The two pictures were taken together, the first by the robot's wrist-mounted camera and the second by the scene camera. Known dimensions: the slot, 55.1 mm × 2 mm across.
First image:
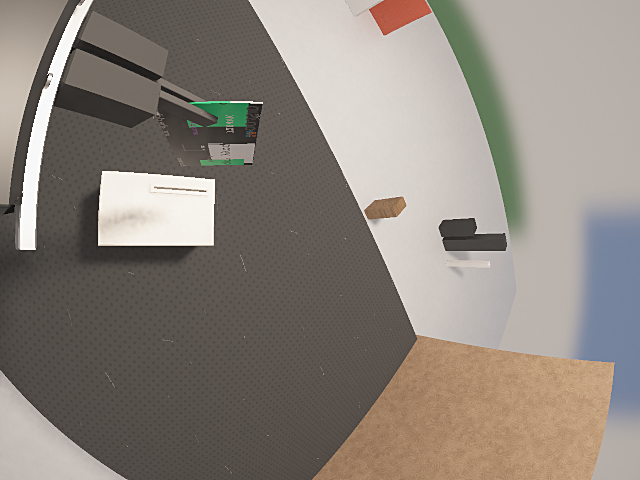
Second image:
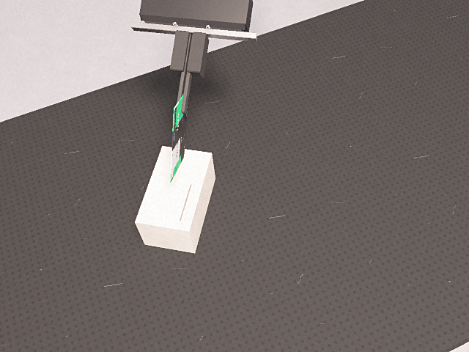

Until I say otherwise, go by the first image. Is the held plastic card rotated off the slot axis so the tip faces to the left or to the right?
Right
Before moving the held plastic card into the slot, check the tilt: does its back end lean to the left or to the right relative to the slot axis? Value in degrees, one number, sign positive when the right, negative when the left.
-24
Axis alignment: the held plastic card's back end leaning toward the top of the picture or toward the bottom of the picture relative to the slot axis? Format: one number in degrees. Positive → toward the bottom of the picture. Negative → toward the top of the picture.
-4
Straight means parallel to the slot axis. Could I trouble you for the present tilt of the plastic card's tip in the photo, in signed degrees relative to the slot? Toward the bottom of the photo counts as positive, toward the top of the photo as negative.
+4°
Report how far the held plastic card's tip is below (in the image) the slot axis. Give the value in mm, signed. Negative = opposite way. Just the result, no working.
-4.4
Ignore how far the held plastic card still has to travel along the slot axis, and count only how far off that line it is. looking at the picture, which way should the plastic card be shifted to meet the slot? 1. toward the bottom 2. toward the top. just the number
1
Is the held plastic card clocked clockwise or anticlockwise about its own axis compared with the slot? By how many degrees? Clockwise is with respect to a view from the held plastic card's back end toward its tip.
1° anticlockwise
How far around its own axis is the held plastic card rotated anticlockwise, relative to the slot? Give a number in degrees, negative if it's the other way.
1
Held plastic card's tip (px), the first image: [216, 164]
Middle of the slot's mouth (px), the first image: [180, 189]
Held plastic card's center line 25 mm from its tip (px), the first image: [214, 151]
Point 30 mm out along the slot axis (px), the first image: [187, 183]
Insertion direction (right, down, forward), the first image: [-0.64, 0.02, 0.77]
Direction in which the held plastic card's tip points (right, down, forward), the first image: [-0.27, 0.09, 0.96]
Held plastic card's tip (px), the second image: [177, 169]
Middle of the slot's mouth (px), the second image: [185, 201]
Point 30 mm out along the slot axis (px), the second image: [182, 188]
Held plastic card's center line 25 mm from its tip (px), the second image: [178, 149]
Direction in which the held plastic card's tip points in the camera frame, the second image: [-0.11, 0.83, 0.55]
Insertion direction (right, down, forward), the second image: [0.05, 0.56, 0.83]
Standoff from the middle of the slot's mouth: 83.9 mm
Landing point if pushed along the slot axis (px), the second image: [187, 208]
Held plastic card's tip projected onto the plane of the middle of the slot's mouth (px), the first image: [189, 185]
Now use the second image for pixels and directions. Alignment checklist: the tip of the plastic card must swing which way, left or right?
right
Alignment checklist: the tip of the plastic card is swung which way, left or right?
left
